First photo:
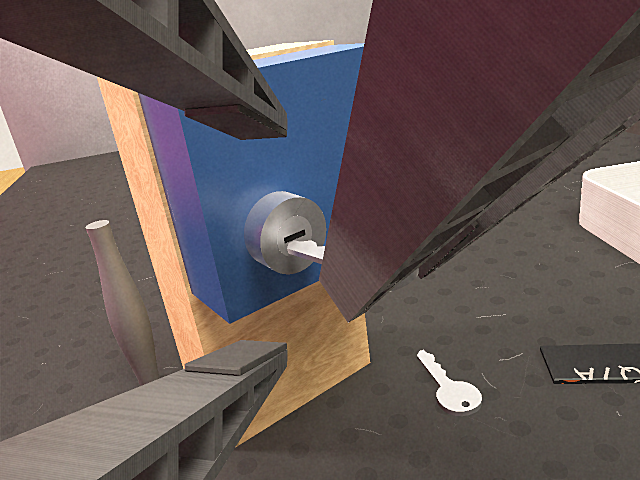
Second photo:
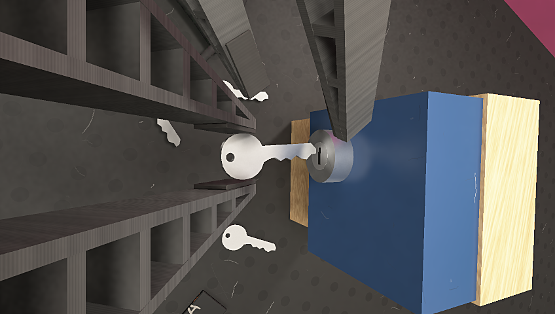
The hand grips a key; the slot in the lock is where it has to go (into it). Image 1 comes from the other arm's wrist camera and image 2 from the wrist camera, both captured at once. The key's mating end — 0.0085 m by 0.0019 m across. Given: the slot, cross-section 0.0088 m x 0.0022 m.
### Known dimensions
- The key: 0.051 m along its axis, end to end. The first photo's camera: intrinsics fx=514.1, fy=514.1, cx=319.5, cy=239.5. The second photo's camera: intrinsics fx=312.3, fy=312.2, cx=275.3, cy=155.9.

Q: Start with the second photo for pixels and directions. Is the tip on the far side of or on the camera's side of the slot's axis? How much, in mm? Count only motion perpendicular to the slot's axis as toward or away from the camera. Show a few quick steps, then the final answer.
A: The second photo: tip at [314, 150], slot at [319, 156]
The first photo: tip at [292, 244], slot at [294, 236]
Let g be the gap along the axis, d the offset away from the second photo's camera, and s the offset downward in the second photo
s ≈ -2.6 mm
In the second photo it looks 2.2 mm out along the axis: 0.83 g + 0.55 d + 0.01 s = 2.2
In the first photo it looks 2.8 mm across the axis (down is positive): 0.75 d - 0.66 s = 2.8
Solving: g = 1.7 mm, d = 1.4 mm
Answer: 1.4 mm to the far side

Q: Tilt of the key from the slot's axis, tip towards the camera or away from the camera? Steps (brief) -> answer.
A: Tip at [314, 150]
50 mm back along its center line: [222, 157]
If it were straight, that would be at [220, 150]
The difference has a component of 1.9 px towards the camera
At about 0.62 px/mm, that's 1.9 / 0.62 = 3.1 mm
Its rear end leans asin(3.1 / 50) = 4° that way, so its tip points away from the camera
Answer: away

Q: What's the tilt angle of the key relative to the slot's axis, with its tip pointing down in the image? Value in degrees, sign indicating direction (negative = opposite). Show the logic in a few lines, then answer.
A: Tip at [314, 150]
50 mm back along its center line: [222, 157]
If it were straight, that would be at [220, 150]
The difference has a component of 7.7 px down in the image
At about 2.26 px/mm, that's 7.7 / 2.26 = 3.4 mm
Its rear end leans asin(3.4 / 50) = 4° that way, so its tip points up in the image
Answer: -4
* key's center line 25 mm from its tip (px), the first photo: [342, 259]
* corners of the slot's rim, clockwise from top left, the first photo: [283, 237], [304, 229], [305, 235], [284, 243]
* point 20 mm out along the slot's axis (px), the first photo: [330, 252]
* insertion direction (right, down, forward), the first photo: [-0.60, -0.25, 0.76]
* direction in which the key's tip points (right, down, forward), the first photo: [-0.64, -0.17, 0.75]
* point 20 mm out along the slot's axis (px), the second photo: [284, 156]
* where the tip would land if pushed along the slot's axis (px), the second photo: [317, 151]
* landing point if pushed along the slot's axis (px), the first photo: [289, 242]
